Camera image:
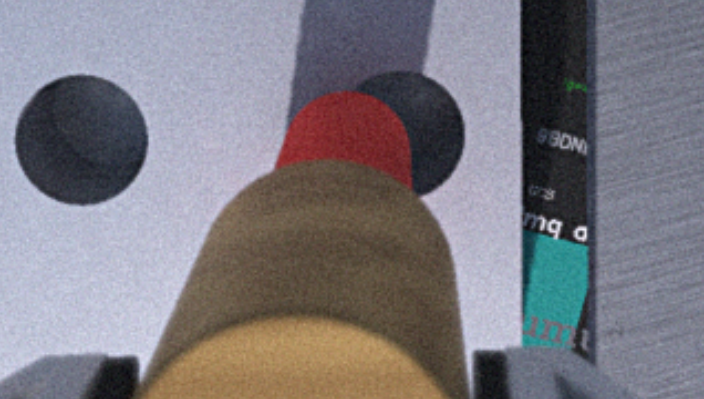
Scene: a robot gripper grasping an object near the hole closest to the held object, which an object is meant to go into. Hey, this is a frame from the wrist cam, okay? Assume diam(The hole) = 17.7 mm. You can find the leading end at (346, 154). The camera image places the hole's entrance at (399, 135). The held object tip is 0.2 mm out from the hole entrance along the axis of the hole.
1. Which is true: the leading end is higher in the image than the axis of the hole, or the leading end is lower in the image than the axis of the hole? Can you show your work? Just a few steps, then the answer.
Leading end at (346, 154), hole at (399, 135)
Gap along the axis ≈ 0.2 mm
Pushed straight in, it lands at (346, 154)
Its miss has a component of 18.1 px toward the bottom of the picture
Scale that way ≈ 7.39 px/mm
Offset = 18.1 / 7.39 = 2.4 mm
Answer: lower
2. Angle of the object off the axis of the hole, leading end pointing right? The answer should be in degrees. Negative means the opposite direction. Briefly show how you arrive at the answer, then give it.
Leading end at (346, 154)
50 mm back along its center line: (329, 267)
If it were straight, that would be at (331, 268)
The difference has a component of 2.4 px left
At about 9.92 px/mm, that's 2.4 / 9.92 = 0.2 mm
Its back end leans asin(0.2 / 50) = 0° that way
Answer: 0
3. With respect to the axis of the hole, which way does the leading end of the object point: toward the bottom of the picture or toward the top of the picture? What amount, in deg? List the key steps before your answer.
Leading end at (346, 154)
50 mm back along its center line: (329, 267)
If it were straight, that would be at (331, 268)
The difference has a component of 0.9 px toward the top of the picture
At about 9.75 px/mm, that's 0.9 / 9.75 = 0.1 mm
Its back end leans asin(0.1 / 50) = 0° that way
Answer: 0 deg
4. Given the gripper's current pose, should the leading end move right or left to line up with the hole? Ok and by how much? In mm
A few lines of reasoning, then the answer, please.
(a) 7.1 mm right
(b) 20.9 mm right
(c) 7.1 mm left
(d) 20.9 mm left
Leading end at (346, 154), hole at (399, 135)
Gap along the axis ≈ 0.2 mm
Pushed straight in, it lands at (346, 154)
Its miss has a component of 53.1 px left
Scale that way ≈ 7.47 px/mm
Offset = 53.1 / 7.47 = 7.1 mm
Answer: a
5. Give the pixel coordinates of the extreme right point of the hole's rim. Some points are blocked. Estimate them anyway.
(465, 135)
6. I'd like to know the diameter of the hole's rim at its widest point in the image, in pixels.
132
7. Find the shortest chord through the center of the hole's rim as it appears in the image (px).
129
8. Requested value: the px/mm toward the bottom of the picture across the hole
7.4
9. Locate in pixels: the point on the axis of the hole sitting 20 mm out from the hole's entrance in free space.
(400, 171)
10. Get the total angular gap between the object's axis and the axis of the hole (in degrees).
0
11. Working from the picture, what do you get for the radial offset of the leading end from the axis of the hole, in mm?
7.5
